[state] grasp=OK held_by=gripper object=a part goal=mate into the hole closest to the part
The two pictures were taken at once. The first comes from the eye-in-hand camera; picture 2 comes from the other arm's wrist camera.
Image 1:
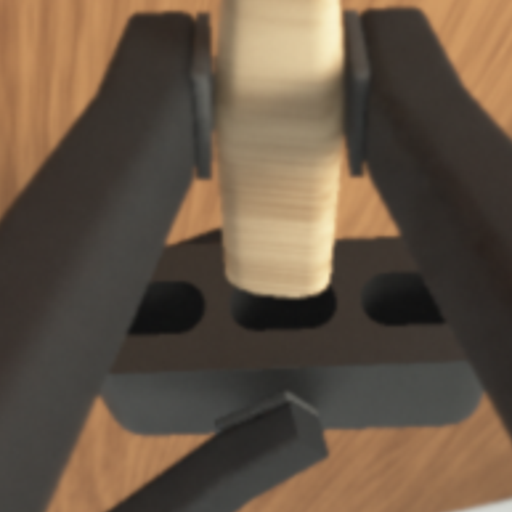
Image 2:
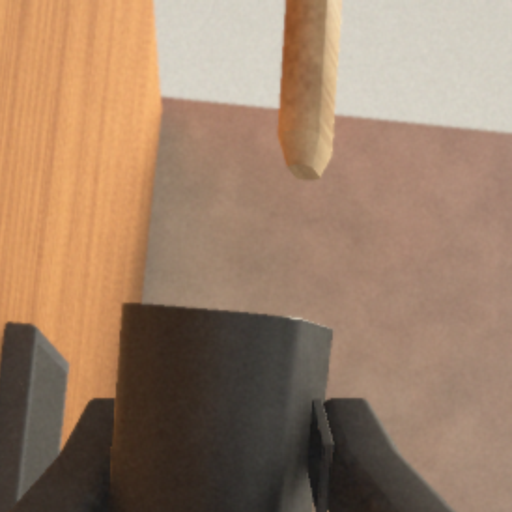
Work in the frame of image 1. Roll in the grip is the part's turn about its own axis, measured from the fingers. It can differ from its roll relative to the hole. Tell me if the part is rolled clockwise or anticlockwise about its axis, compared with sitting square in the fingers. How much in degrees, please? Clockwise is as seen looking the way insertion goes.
Clockwise, 7 degrees
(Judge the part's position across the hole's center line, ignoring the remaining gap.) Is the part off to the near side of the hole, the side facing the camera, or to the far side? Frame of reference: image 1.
near
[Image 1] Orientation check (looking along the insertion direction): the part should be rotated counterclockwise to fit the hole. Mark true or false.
True
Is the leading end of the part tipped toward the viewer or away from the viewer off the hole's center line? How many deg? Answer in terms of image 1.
Toward, 3 degrees
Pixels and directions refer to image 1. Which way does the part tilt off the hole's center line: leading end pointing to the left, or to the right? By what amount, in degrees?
Left, 3 degrees
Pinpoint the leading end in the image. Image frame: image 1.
(277, 283)
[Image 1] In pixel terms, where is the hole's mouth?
(282, 303)
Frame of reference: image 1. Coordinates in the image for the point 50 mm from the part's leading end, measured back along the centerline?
(278, 80)
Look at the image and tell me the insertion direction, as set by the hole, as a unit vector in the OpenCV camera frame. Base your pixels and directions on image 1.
[0.06, 0.53, 0.85]
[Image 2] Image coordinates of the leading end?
(303, 172)
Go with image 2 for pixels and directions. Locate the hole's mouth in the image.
(251, 318)
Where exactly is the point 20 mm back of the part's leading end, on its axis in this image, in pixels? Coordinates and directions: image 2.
(312, 35)
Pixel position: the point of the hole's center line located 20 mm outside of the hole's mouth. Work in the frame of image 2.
(264, 188)
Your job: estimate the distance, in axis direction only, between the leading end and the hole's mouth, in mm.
22.6 mm
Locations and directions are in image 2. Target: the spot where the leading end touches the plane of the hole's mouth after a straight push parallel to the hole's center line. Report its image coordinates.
(288, 322)
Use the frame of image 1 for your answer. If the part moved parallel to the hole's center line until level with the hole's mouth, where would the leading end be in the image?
(283, 337)
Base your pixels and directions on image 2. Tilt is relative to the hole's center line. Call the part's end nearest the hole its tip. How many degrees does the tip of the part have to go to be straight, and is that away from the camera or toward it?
3°, away from the camera
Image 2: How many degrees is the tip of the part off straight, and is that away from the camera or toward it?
3°, toward the camera
